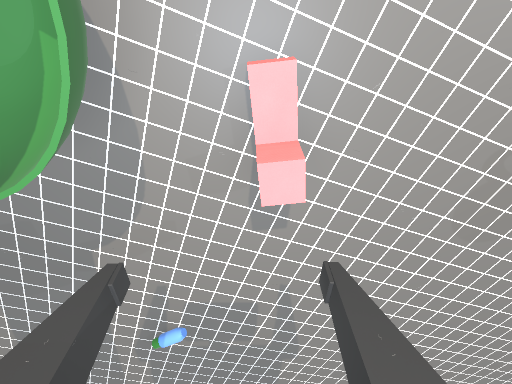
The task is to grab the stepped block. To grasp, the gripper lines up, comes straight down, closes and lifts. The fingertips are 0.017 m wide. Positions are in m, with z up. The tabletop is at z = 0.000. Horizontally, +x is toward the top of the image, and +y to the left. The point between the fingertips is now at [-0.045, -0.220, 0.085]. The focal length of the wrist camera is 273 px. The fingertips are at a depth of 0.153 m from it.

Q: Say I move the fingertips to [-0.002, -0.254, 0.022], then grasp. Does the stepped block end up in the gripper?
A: Yes

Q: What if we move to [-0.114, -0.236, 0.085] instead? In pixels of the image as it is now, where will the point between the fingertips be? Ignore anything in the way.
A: [254, 338]

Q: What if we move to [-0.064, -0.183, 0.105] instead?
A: [154, 328]

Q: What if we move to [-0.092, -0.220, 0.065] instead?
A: [231, 295]

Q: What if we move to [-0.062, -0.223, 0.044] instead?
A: [233, 243]

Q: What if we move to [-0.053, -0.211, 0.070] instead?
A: [212, 262]

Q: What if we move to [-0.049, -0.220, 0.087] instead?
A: [225, 280]

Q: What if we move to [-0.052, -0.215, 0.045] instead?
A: [221, 233]
